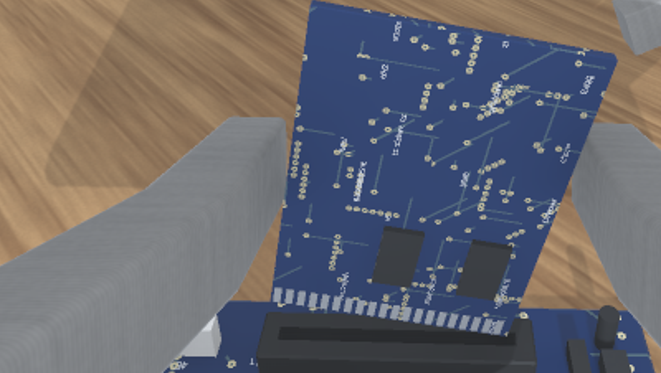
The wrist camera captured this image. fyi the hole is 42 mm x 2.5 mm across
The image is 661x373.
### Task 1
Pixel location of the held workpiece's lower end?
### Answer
(390, 315)
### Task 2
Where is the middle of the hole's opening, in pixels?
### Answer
(397, 336)
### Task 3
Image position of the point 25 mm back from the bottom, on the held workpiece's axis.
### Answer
(417, 213)
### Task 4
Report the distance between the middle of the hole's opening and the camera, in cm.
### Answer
13.6 cm
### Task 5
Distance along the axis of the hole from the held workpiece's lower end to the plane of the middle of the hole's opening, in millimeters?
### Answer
6 mm
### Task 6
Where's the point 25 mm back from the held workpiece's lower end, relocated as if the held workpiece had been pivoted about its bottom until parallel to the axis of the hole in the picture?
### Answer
(387, 208)
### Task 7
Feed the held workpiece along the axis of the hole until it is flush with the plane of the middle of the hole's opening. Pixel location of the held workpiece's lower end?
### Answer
(390, 338)
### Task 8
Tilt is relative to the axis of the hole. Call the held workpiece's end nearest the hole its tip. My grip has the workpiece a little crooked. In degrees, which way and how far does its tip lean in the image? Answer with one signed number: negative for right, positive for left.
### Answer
11°
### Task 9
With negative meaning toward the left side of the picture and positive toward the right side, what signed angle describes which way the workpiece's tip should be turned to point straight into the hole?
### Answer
+11°
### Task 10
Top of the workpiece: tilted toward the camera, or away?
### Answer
Toward
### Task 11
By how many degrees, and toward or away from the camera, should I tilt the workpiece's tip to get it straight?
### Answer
2 degrees, toward the camera.
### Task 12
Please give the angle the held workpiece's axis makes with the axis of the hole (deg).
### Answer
11
